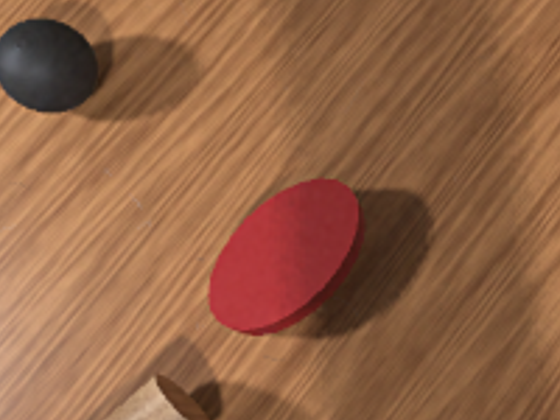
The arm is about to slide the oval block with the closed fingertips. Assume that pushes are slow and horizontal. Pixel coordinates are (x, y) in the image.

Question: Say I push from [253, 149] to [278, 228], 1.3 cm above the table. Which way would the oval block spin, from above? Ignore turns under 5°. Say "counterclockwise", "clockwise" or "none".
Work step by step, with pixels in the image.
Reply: In the image, it goes mostly down.
The center of mass is at [289, 257].
The push's line passes through the center of mass.
Pushing down, through the center of mass, slides it with almost no turn.
Answer: none
